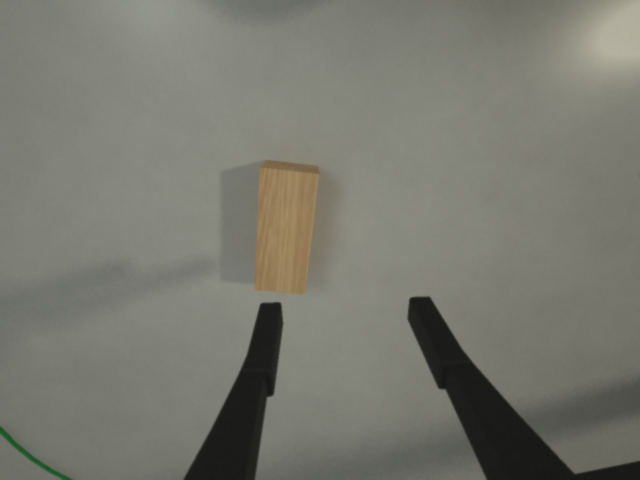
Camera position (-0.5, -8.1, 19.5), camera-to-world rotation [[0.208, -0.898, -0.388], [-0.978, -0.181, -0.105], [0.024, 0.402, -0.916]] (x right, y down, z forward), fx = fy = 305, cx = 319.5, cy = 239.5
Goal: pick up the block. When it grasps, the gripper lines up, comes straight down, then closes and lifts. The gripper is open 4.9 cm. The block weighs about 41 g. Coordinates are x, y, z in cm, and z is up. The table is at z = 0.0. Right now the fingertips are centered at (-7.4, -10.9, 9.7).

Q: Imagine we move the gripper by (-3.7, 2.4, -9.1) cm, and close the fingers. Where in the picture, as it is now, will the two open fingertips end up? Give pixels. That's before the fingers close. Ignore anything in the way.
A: (251, 269) and (321, 267)

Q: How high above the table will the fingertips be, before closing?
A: 0.6 cm

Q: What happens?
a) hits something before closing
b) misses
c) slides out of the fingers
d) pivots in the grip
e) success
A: e

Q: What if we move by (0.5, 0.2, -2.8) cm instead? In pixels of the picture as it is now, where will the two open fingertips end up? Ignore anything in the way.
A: (285, 266) and (390, 262)

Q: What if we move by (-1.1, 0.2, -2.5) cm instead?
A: (279, 298) and (381, 294)
